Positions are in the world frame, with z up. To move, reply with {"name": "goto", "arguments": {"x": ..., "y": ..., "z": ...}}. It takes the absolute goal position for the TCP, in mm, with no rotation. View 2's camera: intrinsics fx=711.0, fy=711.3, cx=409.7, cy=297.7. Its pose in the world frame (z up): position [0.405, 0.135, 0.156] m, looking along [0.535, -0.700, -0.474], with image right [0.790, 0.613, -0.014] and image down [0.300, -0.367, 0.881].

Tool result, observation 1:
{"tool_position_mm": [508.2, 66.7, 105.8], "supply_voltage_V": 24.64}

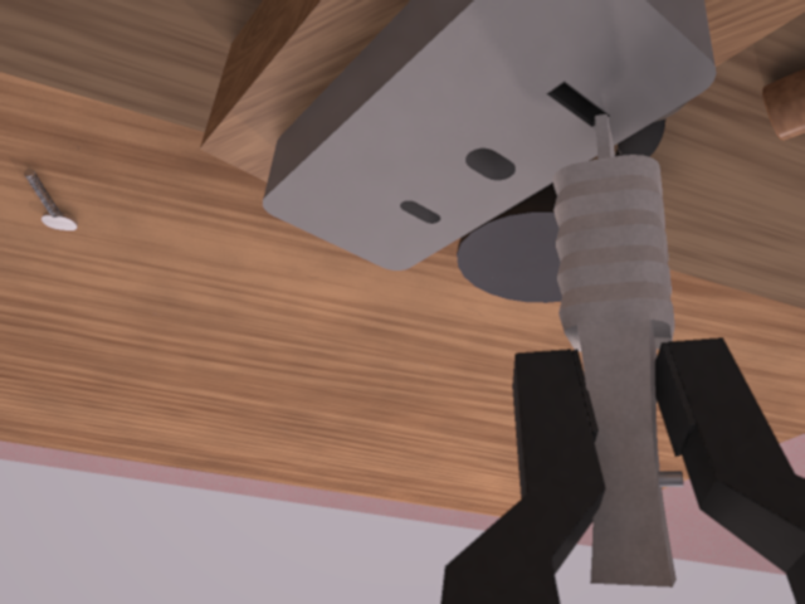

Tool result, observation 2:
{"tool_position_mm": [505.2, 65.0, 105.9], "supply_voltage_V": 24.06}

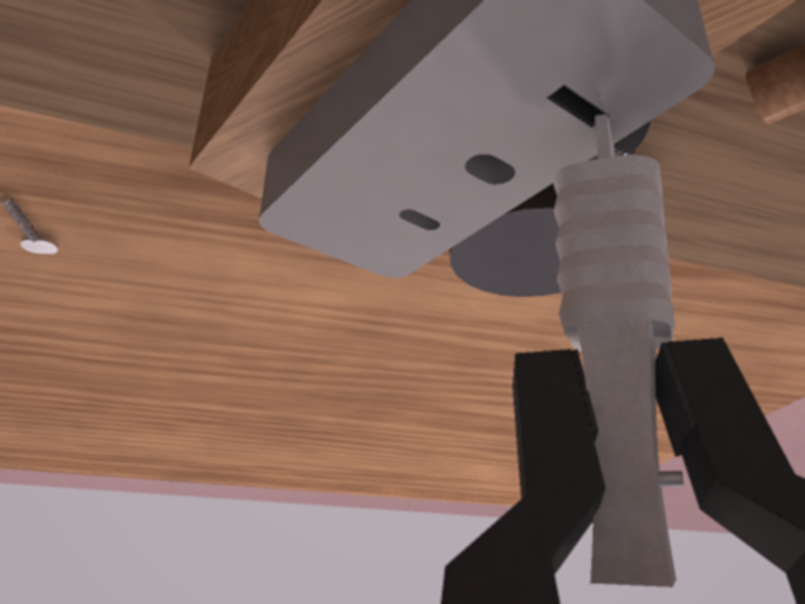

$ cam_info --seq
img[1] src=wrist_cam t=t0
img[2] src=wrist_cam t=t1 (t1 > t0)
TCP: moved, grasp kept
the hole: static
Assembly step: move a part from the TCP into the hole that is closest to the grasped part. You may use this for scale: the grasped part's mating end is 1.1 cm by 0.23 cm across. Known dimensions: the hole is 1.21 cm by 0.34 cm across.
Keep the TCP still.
{"name": "goto", "arguments": {"x": 505.2, "y": 65.0, "z": 105.9}}
